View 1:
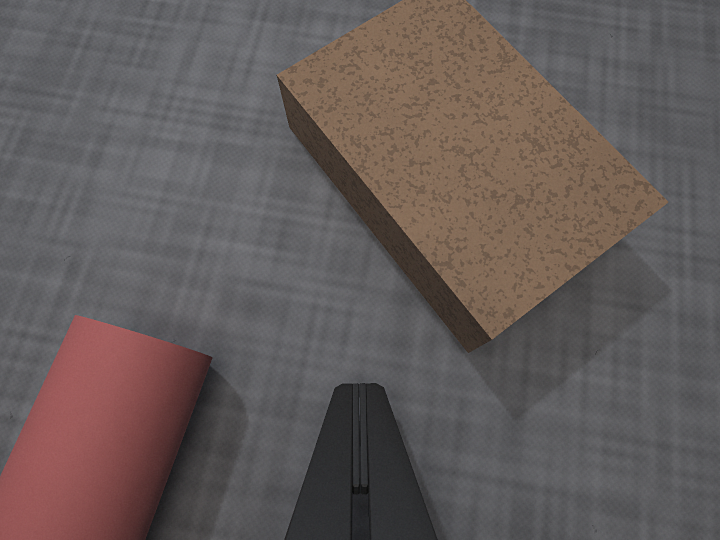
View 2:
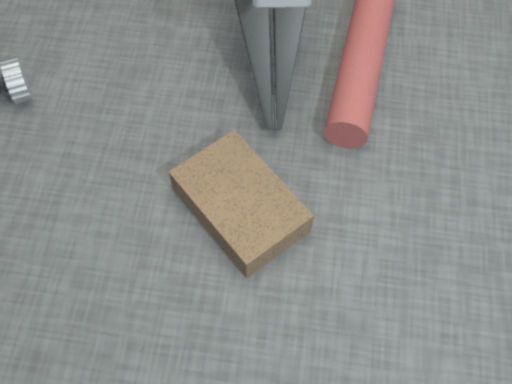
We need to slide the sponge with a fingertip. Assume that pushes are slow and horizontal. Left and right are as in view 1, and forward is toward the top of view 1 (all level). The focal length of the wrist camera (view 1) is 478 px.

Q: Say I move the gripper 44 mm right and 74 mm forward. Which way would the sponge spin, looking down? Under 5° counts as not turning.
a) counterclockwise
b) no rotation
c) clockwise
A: a

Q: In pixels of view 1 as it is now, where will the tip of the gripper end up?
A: (491, 155)
